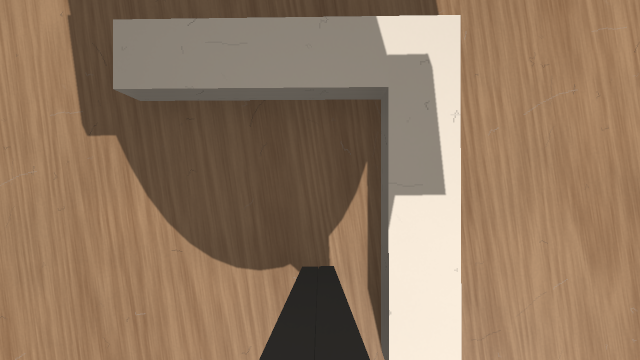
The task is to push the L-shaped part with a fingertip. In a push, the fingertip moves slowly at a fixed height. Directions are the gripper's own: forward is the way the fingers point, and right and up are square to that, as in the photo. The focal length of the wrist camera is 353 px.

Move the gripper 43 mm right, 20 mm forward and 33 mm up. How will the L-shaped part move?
It slides, and turns counterclockwise by about 30° (seen from above).

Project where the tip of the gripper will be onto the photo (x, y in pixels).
[454, 150]

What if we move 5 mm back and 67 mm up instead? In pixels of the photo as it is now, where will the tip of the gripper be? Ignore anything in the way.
[308, 57]

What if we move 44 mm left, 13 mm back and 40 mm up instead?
[116, 192]

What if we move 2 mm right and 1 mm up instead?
[323, 273]

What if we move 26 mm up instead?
[315, 209]

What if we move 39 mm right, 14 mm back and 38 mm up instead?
[490, 198]
